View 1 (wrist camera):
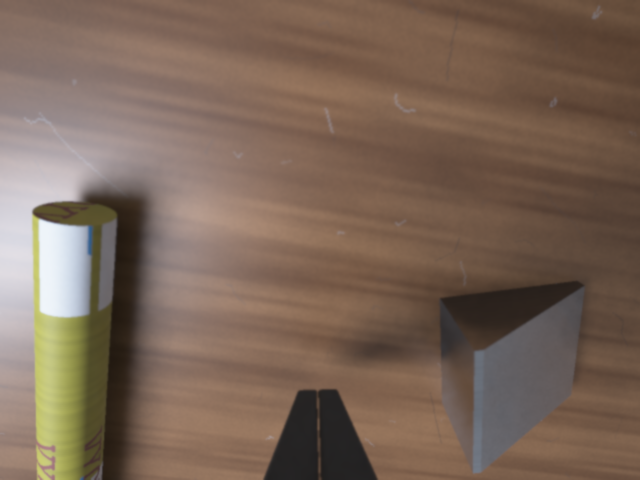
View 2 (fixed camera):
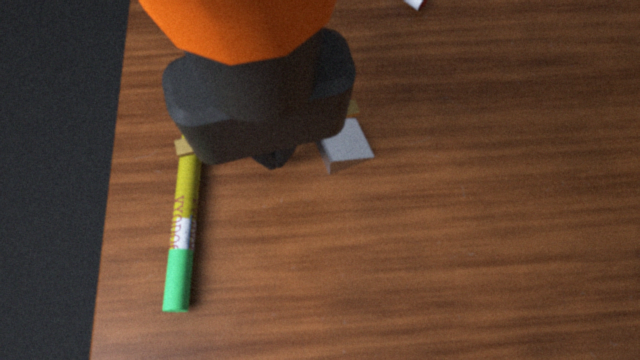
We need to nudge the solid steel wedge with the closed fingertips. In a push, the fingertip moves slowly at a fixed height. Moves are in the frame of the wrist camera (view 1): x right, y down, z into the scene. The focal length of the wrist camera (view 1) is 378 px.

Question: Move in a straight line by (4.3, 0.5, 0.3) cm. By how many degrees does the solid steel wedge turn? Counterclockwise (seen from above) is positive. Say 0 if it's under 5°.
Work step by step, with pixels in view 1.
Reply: The push goes from (317, 399) to (476, 412).
In view 1, it goes mostly right.
The center of mass is at (502, 366). Projected to the push's height, it's at (510, 376).
The push's line passes below the center of mass.
Pushing right, below the center of mass, turns it counterclockwise.
Answer: 25

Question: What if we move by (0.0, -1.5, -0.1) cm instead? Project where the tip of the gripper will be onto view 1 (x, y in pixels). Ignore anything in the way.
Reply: (317, 342)

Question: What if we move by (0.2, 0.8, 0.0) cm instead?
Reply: (325, 428)
